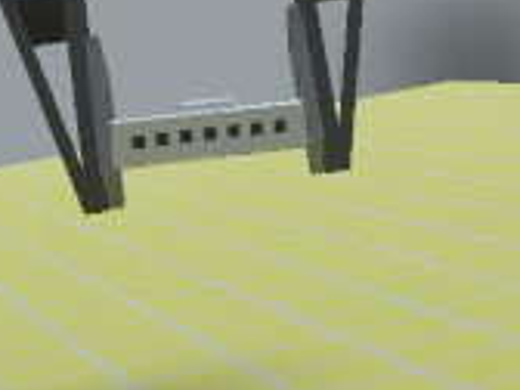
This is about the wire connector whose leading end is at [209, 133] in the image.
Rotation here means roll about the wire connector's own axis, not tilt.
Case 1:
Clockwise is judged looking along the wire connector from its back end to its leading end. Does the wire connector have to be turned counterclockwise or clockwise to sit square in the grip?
Clockwise

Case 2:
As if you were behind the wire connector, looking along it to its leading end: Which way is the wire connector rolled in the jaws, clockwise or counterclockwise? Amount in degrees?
3° counterclockwise
